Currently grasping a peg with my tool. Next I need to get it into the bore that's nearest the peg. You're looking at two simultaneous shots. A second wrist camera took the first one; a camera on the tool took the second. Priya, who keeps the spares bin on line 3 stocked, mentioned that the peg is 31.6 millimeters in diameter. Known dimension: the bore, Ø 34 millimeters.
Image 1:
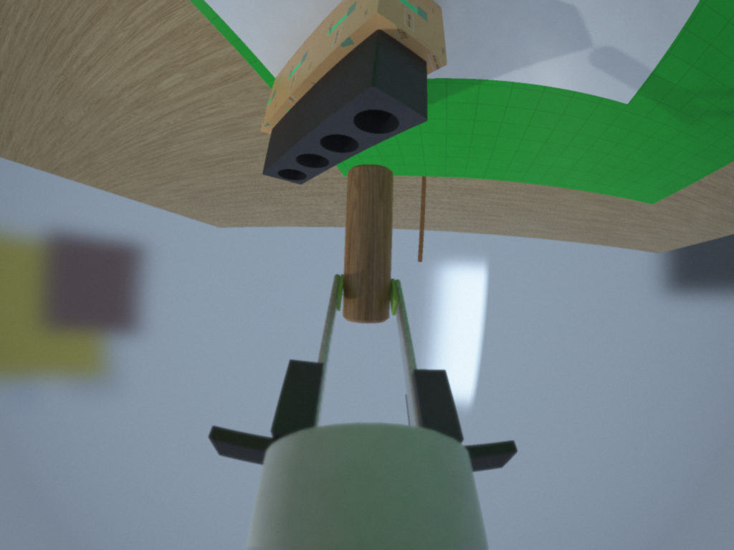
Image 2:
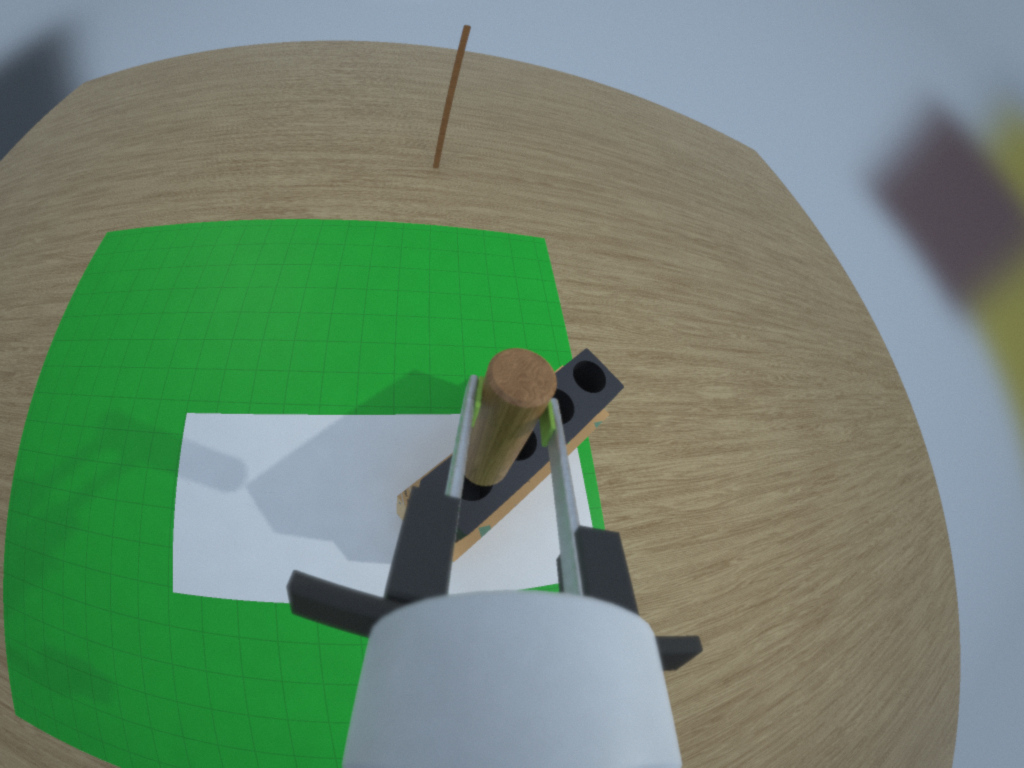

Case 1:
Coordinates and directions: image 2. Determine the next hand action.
Tilt the peg's rear end 2° to the right and 6° toward the bottom of the picture, pivoting on its tip. Then push it straight in.
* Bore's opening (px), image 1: (376, 122)
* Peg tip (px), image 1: (370, 170)
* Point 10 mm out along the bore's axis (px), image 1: (375, 133)
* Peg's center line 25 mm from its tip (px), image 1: (369, 205)
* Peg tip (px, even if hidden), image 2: (483, 463)
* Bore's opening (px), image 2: (471, 478)
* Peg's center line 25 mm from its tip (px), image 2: (490, 447)
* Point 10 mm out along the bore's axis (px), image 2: (473, 475)
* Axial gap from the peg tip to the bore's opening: 4.11 cm
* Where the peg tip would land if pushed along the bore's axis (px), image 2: (472, 479)
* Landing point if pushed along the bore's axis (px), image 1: (375, 121)
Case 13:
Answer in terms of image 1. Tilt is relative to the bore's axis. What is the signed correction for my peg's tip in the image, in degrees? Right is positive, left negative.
3°
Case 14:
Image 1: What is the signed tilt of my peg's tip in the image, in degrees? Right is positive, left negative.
-3°
